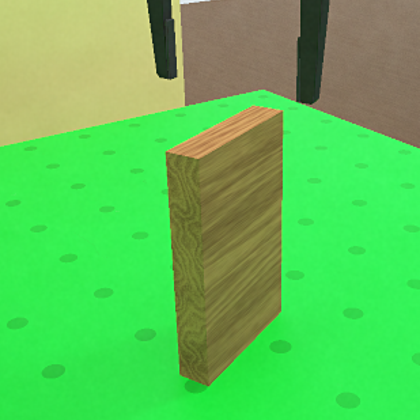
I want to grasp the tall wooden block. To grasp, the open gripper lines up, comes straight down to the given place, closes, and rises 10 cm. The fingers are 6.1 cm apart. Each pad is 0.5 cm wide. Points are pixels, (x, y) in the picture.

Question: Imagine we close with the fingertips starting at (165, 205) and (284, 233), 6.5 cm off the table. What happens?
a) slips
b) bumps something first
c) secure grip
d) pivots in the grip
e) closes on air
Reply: c
